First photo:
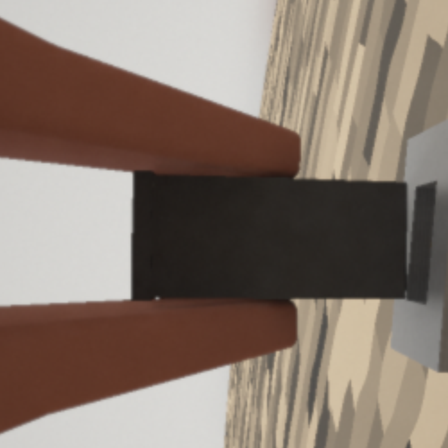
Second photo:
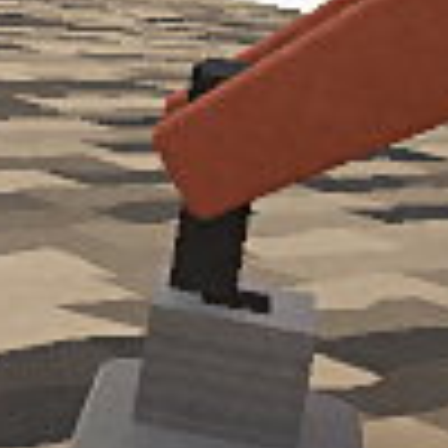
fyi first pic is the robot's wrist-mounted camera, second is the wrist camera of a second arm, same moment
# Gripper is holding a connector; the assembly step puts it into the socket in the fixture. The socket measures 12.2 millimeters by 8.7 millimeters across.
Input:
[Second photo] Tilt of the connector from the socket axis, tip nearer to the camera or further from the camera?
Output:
further
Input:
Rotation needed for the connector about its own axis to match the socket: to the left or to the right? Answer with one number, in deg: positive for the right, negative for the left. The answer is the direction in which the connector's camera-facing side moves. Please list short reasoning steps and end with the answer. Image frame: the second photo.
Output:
Across its tip, its midline runs from [171, 276] to [237, 287]
Matched to the socket, that would run from [171, 276] to [237, 287]
So it's rolled about 0°
=> 0
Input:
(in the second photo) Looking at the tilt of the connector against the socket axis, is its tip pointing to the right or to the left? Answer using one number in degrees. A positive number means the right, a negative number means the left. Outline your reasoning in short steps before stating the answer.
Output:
Tip at [203, 281]
20 mm back along its center line: [229, 130]
If it were straight, that would be at [229, 129]
The difference has a component of 0.4 px to the left
At about 8.0 px/mm, that's 0.4 / 8.0 = 0.0 mm
Its back end leans asin(0.0 / 20) = 0° that way
=> 0
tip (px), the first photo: [398, 241]
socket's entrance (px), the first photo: [420, 243]
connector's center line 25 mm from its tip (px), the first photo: [161, 236]
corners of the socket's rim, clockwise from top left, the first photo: [415, 186], [437, 180], [426, 305], [406, 300]
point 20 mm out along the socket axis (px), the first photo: [224, 225]
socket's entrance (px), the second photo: [236, 298]
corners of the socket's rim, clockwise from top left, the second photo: [204, 282], [270, 294], [269, 315], [200, 302]
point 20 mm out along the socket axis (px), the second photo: [262, 145]
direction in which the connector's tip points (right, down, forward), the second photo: [-0.13, 0.97, 0.20]
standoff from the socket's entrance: 1.3 mm
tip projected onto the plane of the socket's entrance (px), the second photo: [202, 292]
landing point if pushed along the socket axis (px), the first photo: [410, 242]
